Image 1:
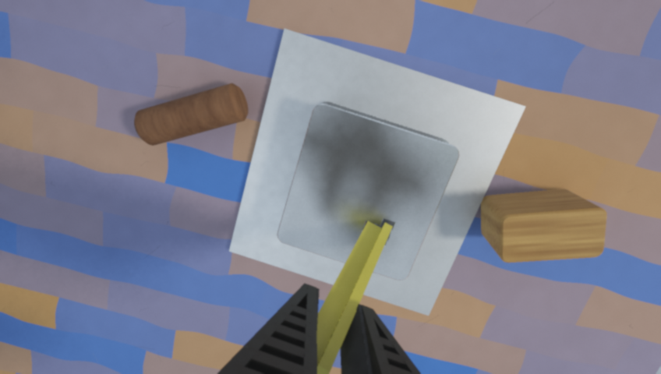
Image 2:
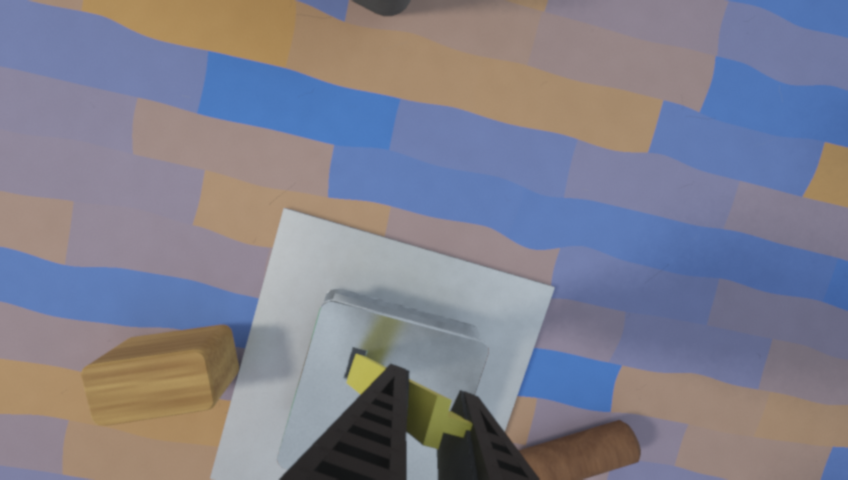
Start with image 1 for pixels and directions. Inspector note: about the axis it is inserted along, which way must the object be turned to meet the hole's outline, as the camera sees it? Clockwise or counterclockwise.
counterclockwise

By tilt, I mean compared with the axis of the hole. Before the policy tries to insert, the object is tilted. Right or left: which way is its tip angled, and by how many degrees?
Right, 18 degrees

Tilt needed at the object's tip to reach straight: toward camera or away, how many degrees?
Away, 12°

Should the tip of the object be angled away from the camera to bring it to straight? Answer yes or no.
yes

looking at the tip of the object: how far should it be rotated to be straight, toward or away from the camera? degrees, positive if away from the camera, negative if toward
+12°

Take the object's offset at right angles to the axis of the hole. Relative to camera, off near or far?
Near
